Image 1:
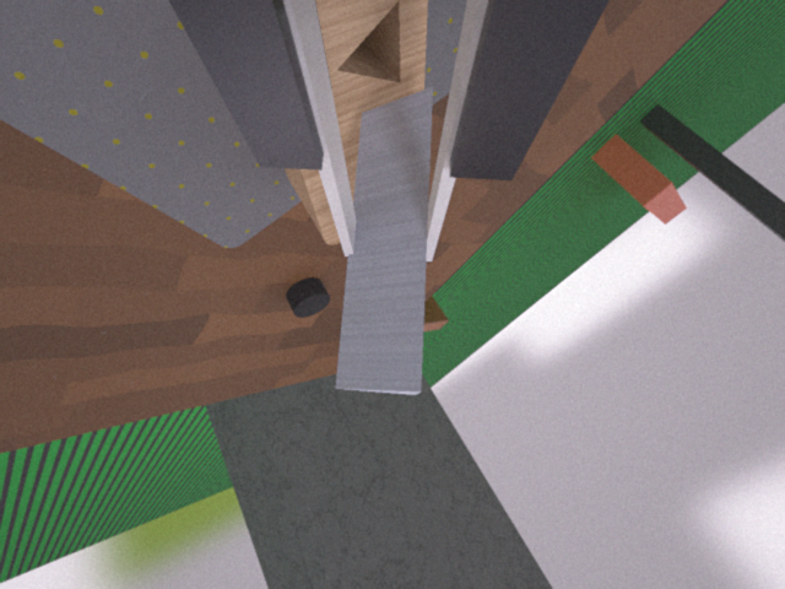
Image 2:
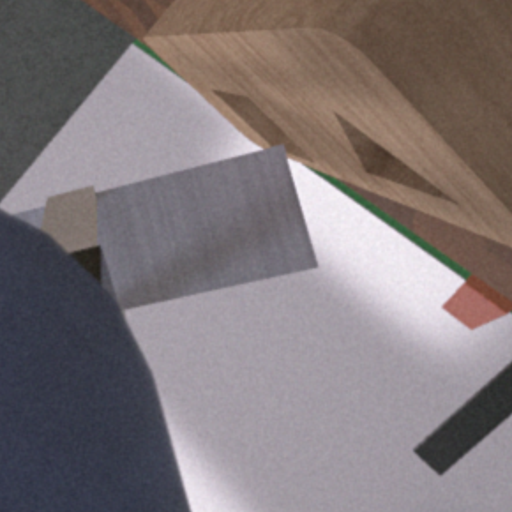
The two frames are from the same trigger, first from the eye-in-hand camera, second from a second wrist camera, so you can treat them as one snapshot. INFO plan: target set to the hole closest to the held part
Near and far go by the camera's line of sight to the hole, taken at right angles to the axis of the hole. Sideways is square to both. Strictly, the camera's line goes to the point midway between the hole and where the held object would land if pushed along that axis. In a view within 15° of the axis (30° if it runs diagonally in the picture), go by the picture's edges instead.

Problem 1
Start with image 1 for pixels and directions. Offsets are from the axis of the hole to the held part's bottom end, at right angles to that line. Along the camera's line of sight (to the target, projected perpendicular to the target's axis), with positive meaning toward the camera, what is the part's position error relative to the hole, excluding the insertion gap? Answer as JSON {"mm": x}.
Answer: {"mm": -13.4}

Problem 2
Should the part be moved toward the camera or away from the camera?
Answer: toward the camera

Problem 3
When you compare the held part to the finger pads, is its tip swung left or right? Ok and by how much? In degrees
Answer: 0°

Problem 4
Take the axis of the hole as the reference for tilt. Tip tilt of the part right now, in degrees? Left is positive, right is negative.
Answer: -33°

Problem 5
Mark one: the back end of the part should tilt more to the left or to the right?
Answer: right
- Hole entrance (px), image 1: (379, 53)
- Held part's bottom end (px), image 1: (406, 115)
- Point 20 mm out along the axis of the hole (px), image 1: (405, 82)
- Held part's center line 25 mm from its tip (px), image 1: (403, 169)
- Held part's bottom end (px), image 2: (293, 209)
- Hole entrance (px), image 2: (383, 162)
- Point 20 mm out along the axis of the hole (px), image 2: (320, 227)
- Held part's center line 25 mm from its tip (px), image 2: (197, 232)
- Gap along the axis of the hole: 19.3 mm
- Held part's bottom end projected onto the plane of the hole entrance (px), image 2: (347, 152)
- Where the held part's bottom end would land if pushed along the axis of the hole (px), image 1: (383, 88)
